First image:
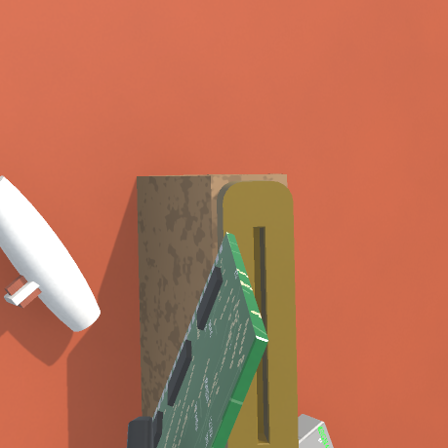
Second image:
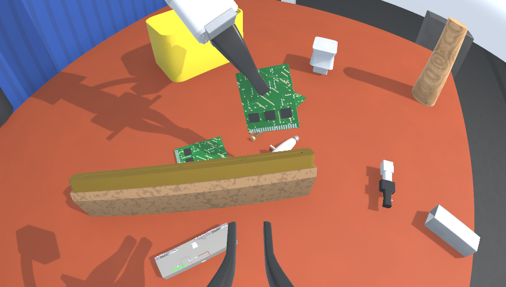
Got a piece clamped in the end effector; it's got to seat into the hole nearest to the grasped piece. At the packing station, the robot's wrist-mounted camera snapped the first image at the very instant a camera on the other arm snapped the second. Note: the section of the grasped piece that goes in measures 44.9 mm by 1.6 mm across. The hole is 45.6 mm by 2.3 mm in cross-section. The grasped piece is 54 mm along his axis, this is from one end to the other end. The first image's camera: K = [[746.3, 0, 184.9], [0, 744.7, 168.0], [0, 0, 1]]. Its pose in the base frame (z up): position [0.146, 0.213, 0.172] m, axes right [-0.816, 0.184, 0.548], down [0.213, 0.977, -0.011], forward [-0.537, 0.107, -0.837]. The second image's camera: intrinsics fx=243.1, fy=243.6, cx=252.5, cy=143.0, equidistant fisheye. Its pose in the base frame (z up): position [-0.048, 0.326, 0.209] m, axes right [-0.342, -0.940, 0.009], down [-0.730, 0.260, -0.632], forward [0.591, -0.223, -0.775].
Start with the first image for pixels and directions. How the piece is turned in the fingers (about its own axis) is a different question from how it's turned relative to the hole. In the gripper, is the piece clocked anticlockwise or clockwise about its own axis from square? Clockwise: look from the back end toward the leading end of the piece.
Clockwise

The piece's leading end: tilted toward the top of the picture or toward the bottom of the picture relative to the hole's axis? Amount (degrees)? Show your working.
Leading end at (186, 342)
30 mm back along its center line: (188, 416)
If it were straight, that would be at (200, 389)
The difference has a component of 27.4 px toward the bottom of the picture
At about 6.74 px/mm, that's 27.4 / 6.74 = 4.1 mm
Its back end leans asin(4.1 / 30) = 8° that way, so its leading end points toward the top of the picture
Answer: Up, 8°

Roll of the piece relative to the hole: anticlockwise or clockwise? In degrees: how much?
Clockwise, 22°

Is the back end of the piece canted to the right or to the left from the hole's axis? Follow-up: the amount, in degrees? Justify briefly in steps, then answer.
Leading end at (186, 342)
30 mm back along its center line: (188, 416)
If it were straight, that would be at (200, 389)
The difference has a component of 11.7 px to the left
At about 6.74 px/mm, that's 11.7 / 6.74 = 1.7 mm
Its back end leans asin(1.7 / 30) = 3° that way, so its leading end points to the right
Answer: Left, 3°

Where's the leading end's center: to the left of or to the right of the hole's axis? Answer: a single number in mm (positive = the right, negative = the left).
-16.8

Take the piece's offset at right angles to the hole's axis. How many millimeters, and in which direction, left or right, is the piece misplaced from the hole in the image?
16.8 mm, left

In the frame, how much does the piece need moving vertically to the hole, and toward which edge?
2.6 mm, toward the bottom edge

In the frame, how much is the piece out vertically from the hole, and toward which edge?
2.6 mm, toward the top edge
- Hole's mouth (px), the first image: (261, 335)
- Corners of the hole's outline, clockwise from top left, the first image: (253, 227), (264, 227), (268, 443), (258, 443)
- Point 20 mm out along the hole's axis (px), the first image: (279, 359)
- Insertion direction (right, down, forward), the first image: [-0.07, 0.00, 1.00]
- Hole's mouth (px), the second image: (275, 155)
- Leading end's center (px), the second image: (273, 130)
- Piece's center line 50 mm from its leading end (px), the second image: (262, 73)
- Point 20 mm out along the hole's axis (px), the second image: (274, 132)
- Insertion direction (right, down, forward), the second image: [0.07, 0.93, 0.37]
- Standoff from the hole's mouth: 15.9 mm
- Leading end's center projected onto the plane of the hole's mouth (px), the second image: (274, 147)
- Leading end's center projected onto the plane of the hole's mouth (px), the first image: (181, 324)

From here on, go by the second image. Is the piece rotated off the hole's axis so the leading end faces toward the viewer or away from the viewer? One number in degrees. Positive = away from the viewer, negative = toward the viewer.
-2

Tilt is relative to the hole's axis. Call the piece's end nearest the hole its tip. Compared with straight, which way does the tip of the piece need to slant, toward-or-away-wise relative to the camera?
Away from the camera
